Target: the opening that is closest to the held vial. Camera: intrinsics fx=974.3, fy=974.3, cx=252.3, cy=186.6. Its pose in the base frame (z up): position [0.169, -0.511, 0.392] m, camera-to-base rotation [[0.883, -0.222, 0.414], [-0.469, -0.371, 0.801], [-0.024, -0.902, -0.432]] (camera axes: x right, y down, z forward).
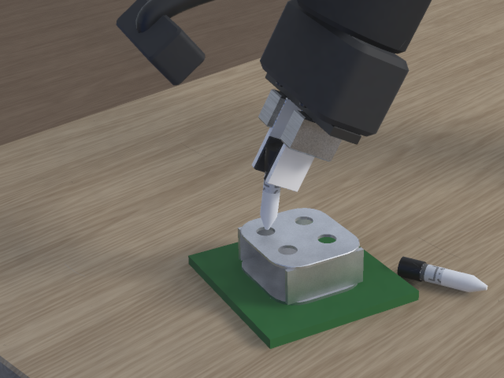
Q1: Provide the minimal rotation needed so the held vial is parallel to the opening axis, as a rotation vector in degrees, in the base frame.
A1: [-4, -6, 0]
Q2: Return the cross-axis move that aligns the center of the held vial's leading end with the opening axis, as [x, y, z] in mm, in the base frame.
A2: [-0.4, 1.1, 0.0]
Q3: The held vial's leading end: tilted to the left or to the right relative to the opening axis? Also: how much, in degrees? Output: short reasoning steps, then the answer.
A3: Leading end at (266, 228)
50 mm back along its center line: (275, 157)
If it were straight, that would be at (265, 156)
The difference has a component of 10.1 px to the right
At about 1.63 px/mm, that's 10.1 / 1.63 = 6.2 mm
Its top leans asin(6.2 / 50) = 7° that way, so its leading end points to the left
Answer: 7° left
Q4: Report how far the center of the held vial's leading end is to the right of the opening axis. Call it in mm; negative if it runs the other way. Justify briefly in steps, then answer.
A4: Leading end at (266, 228), opening at (265, 231)
Gap along the axis ≈ 2.1 mm
Pushed straight in, it lands at (266, 231)
Its miss has a component of 1.3 px to the right
Scale that way ≈ 1.57 px/mm
Offset = 1.3 / 1.57 = 0.8 mm
Answer: 0.8
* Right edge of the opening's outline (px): (275, 231)
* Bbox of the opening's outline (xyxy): [256, 226, 275, 235]
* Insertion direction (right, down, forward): [0.02, 0.90, 0.43]
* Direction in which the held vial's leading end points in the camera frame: [-0.10, 0.89, 0.44]
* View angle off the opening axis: 62°
